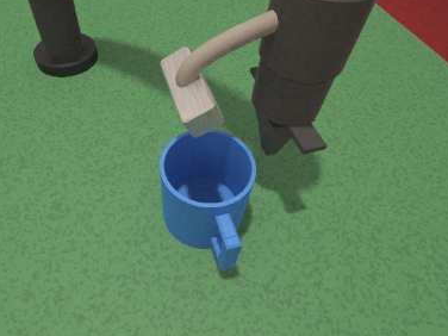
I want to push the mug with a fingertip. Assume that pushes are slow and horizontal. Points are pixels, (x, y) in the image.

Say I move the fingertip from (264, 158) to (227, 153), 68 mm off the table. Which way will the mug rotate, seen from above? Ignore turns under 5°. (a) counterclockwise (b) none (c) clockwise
a

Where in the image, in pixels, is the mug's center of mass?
(206, 198)

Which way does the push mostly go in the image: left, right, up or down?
left
